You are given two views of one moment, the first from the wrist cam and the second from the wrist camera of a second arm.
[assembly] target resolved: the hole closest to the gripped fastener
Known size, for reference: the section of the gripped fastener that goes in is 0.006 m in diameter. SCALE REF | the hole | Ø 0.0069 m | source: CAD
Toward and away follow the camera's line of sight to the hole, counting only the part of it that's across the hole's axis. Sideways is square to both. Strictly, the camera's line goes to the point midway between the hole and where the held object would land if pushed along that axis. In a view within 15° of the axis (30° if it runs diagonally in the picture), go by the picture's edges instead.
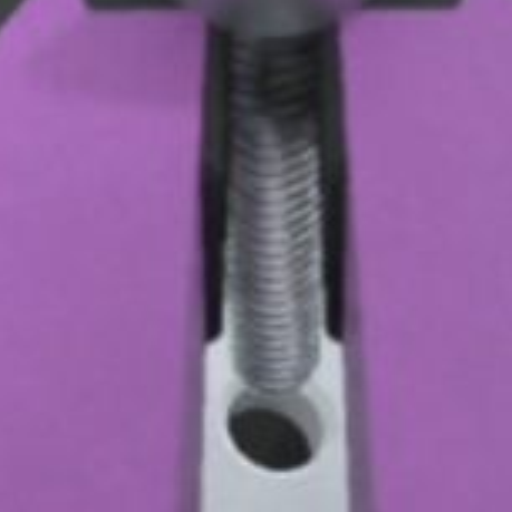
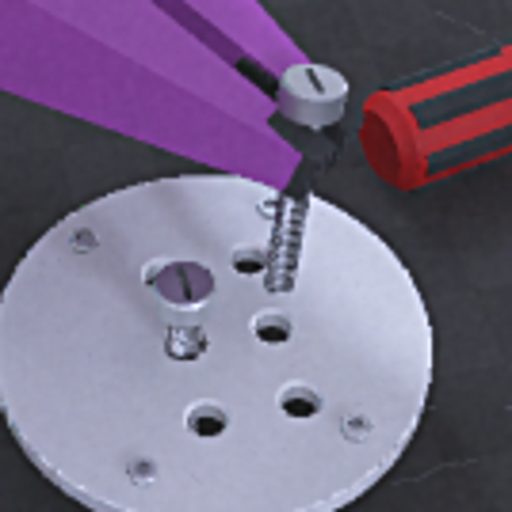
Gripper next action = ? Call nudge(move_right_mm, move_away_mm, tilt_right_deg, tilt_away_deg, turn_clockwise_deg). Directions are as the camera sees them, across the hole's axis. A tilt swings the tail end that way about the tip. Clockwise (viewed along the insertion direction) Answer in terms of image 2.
nudge(-0.3, -2.2, -4, -12, 0)

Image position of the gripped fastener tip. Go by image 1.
(274, 358)

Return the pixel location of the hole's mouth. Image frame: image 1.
(278, 420)

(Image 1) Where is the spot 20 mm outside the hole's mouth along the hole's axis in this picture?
(349, 261)

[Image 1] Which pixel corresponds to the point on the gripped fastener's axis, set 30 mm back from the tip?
(273, 69)

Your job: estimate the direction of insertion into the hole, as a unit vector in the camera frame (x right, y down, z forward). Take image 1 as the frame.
[-0.21, 0.64, 0.74]

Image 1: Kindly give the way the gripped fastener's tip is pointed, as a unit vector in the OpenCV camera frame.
[0.01, 0.64, 0.77]

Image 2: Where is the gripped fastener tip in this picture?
(278, 286)

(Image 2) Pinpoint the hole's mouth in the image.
(273, 325)

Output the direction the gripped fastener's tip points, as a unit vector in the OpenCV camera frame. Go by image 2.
[-0.10, 0.83, 0.55]

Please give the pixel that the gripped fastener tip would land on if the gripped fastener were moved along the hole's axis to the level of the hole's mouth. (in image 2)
(275, 316)

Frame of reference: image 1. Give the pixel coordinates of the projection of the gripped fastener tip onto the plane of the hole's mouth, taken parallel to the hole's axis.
(246, 424)

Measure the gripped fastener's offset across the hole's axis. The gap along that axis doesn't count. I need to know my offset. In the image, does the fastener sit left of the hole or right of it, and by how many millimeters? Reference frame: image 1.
Left of it, 1.8 mm

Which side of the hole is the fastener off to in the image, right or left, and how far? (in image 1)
Left, 1.8 mm
